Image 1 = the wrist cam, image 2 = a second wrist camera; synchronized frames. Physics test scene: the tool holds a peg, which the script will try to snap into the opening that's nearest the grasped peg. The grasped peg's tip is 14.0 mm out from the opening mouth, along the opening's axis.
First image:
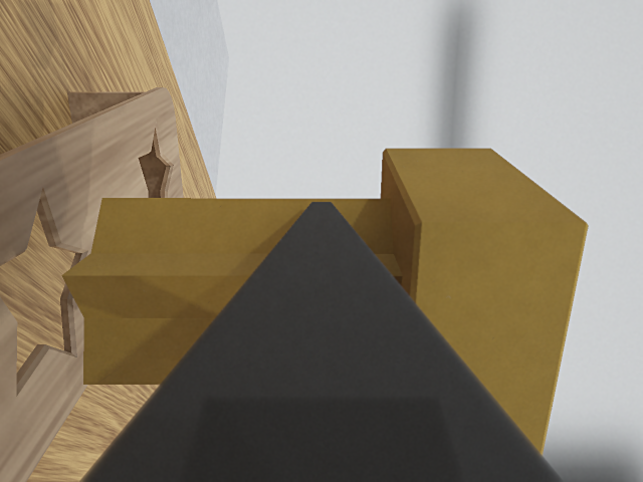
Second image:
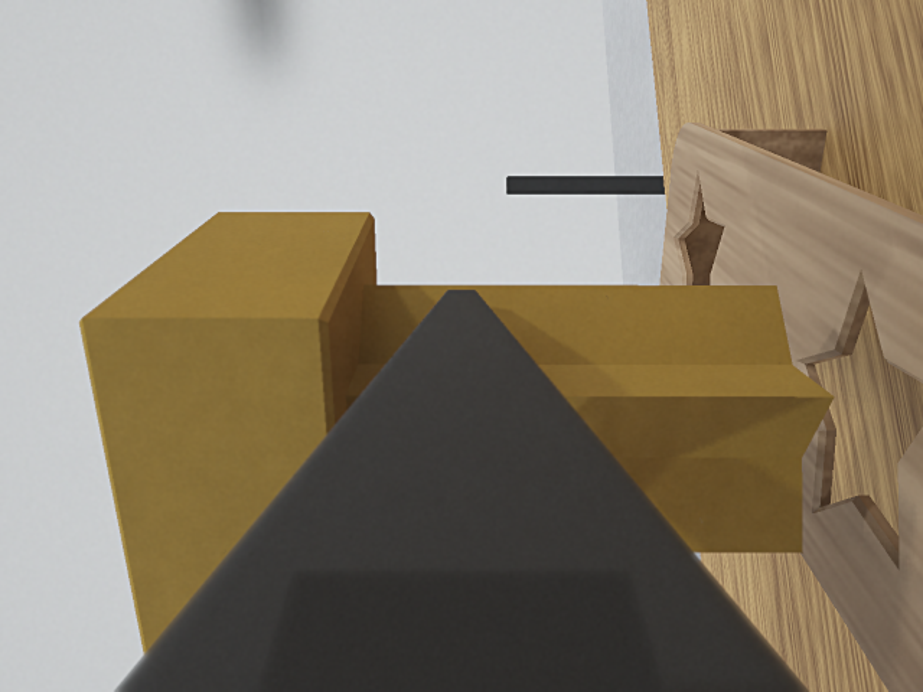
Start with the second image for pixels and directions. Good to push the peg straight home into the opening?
Yes. It's lined up and straight, so slide it straight in.
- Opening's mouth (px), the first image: [47, 292]
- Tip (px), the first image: [104, 291]
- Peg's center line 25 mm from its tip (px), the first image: [207, 292]
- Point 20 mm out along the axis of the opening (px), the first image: [129, 292]
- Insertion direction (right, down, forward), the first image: [-1.00, 0.00, 0.00]
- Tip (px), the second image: [772, 420]
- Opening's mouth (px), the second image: [855, 420]
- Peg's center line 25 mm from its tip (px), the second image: [625, 419]
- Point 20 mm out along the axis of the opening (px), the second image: [737, 420]
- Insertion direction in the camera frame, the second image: [1.00, 0.00, 0.00]
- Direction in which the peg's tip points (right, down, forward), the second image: [1.00, 0.00, 0.00]
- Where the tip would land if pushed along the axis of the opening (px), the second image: [854, 420]
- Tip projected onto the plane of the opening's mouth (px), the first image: [47, 291]
